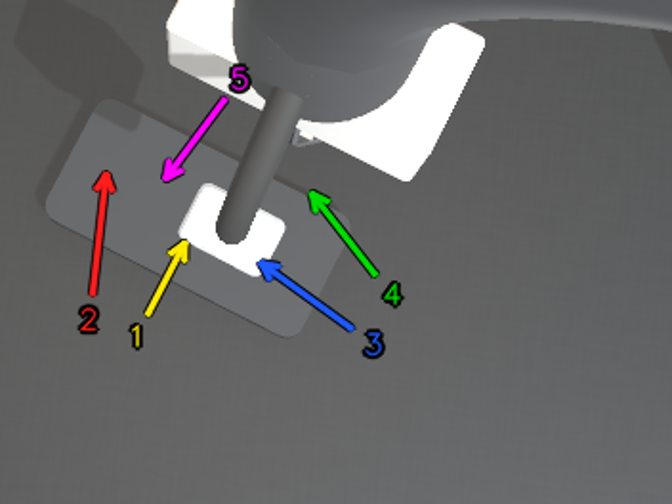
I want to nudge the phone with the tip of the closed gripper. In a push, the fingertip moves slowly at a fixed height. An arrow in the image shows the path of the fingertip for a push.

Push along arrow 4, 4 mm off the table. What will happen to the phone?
It slides, and turns counterclockwise by about 15° (seen from above).

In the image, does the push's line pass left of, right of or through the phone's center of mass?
Right of it

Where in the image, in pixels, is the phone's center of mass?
[197, 218]

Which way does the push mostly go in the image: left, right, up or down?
up

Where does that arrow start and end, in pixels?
From [375, 274] to [312, 194]
